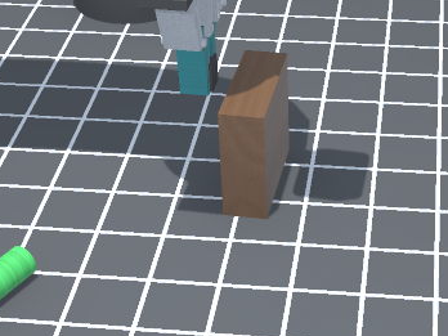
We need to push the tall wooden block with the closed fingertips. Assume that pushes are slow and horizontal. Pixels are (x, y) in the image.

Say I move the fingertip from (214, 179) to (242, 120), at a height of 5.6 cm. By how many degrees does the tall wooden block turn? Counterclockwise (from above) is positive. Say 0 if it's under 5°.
0
